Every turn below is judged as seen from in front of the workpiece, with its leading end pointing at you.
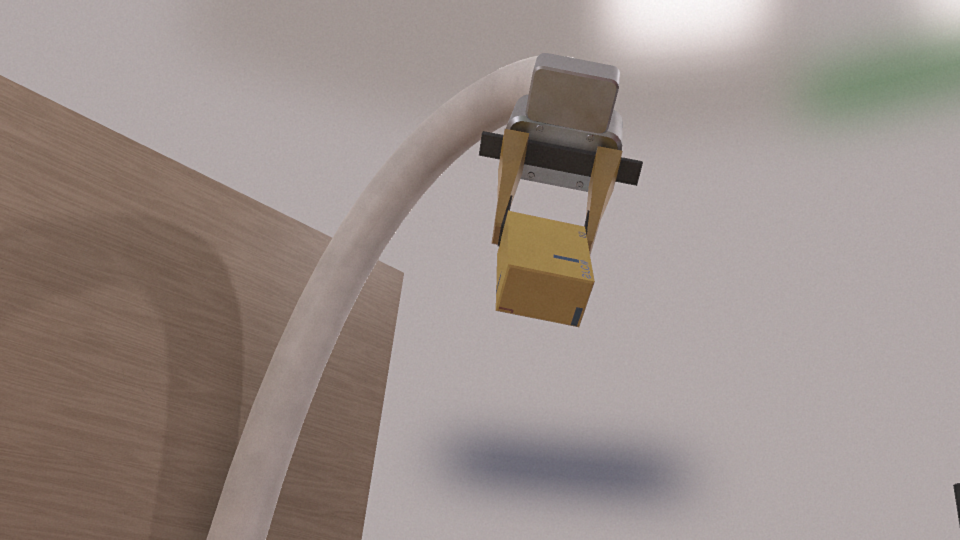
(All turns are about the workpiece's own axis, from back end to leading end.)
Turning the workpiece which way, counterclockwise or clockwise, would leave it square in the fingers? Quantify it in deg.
Counterclockwise, 4.4°
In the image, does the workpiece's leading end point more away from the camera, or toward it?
Toward
